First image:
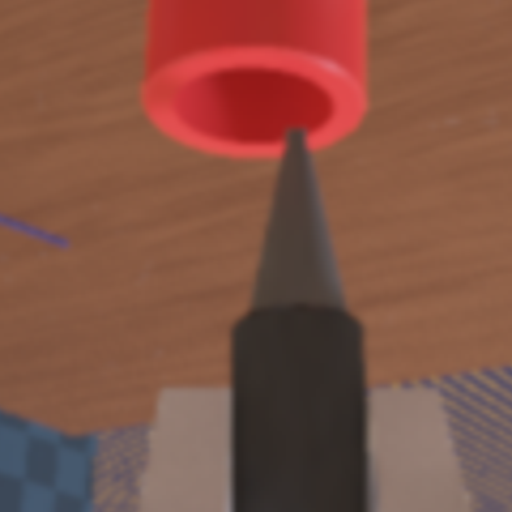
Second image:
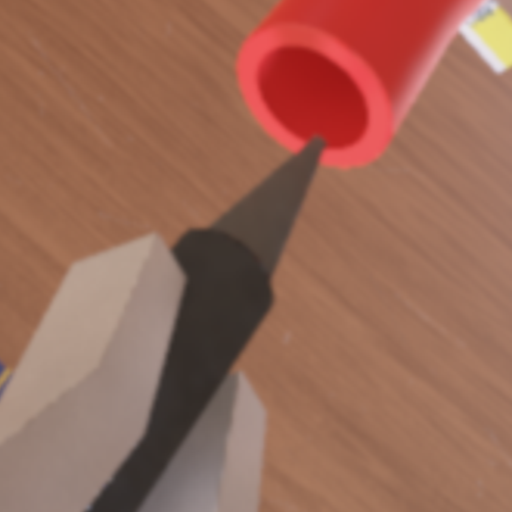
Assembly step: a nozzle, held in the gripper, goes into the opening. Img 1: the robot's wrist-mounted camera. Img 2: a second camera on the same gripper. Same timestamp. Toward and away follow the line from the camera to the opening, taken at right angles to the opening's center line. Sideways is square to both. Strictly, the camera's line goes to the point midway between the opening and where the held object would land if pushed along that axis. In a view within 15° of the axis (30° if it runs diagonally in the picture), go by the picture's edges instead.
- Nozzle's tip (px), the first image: (296, 131)
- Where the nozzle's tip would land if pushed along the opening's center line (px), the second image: (331, 125)
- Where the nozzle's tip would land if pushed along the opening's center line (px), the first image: (296, 104)
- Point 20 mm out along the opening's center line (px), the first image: (249, 271)
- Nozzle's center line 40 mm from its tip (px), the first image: (299, 489)
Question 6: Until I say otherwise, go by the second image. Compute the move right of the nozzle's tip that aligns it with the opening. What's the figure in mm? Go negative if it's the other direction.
-4.5
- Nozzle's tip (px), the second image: (320, 141)
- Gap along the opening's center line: 3.5 mm
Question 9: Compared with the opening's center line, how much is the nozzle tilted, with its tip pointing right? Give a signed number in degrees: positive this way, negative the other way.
+1
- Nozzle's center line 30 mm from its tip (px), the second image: (190, 320)
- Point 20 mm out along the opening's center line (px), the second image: (237, 200)
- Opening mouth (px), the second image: (311, 98)
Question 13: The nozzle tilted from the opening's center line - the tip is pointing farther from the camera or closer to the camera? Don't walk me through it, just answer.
Closer
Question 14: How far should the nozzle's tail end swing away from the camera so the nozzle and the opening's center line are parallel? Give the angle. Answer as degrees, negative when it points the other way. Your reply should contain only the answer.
-4
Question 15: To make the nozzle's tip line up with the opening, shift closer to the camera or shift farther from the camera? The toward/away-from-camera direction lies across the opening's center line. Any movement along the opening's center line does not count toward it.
Closer
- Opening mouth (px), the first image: (253, 107)
